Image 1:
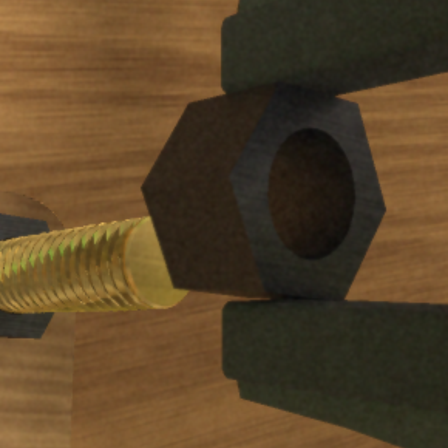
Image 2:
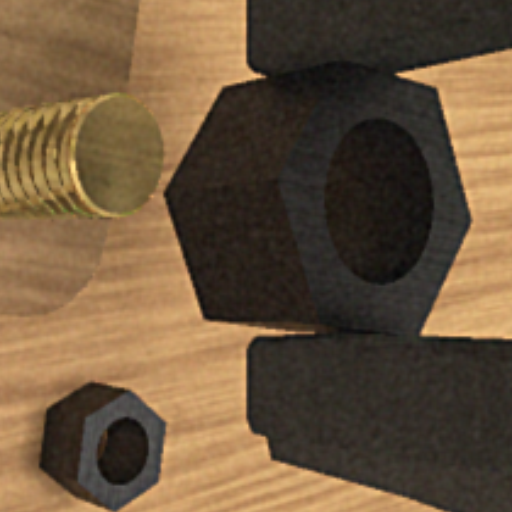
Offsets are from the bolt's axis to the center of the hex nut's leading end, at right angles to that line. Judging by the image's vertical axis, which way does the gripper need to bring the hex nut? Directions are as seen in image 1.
Down
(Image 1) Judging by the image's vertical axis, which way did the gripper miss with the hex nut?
Up
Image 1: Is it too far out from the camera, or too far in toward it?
Too far in toward the camera, 3.0 mm.
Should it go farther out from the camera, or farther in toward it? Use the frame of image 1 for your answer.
Farther out from the camera, 3.0 mm.
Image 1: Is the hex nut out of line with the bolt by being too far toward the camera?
Yes
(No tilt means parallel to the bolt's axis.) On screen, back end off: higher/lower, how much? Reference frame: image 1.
Lower, 4.0°
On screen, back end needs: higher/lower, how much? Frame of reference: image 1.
Higher, 4.0°
